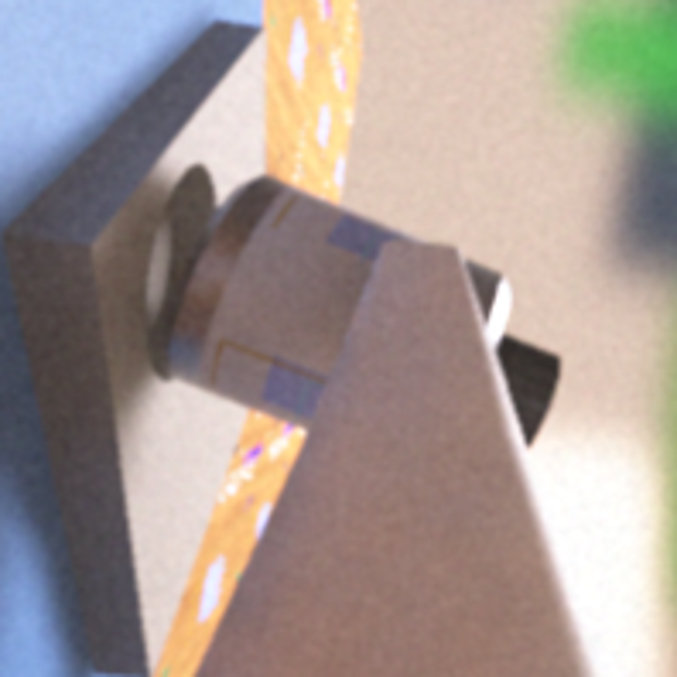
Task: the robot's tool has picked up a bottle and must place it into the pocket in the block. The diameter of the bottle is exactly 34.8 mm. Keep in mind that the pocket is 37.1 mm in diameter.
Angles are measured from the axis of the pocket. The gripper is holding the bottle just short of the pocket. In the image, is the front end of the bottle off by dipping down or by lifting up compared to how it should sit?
up
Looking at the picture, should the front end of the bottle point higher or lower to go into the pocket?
lower
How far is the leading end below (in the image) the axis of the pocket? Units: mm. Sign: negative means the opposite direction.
-0.7
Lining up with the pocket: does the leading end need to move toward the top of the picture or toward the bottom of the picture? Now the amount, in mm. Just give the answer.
down, 0.7 mm
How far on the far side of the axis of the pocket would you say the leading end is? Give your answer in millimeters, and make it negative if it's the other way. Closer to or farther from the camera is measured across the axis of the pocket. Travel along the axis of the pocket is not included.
-9.1
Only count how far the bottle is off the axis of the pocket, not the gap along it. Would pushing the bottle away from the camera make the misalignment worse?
No
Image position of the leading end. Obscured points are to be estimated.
(213, 271)
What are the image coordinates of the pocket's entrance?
(187, 272)
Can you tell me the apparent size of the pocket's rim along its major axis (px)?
221 px
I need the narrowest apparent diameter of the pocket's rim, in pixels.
64 px
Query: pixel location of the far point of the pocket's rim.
(214, 275)
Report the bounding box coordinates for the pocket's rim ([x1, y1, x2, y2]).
[146, 162, 218, 382]
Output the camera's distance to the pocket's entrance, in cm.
13.9 cm
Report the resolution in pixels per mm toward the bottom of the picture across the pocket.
5.9
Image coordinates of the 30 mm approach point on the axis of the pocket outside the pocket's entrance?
(365, 296)
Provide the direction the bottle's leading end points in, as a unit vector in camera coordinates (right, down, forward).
[-0.92, -0.39, -0.06]
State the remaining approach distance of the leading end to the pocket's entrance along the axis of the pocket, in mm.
6.5 mm
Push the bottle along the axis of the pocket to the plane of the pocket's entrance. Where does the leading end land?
(171, 265)
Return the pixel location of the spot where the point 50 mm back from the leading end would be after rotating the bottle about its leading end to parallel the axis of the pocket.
(525, 313)
